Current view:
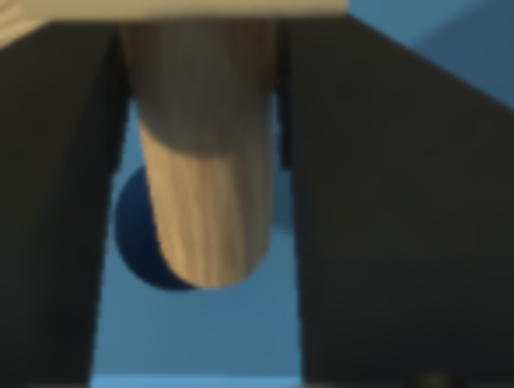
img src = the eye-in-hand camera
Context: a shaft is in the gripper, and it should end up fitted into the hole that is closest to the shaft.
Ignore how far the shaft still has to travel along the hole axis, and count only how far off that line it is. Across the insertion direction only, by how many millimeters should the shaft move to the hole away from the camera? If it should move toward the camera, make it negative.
+3.5 mm
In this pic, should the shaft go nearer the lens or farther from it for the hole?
Farther
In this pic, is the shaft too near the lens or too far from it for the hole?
Too near
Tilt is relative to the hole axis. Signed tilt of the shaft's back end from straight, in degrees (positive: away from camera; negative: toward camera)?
+4.1°
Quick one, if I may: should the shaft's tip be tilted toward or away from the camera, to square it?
Away
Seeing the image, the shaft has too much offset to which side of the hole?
The right
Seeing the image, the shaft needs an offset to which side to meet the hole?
The left
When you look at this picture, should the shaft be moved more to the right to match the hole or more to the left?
left
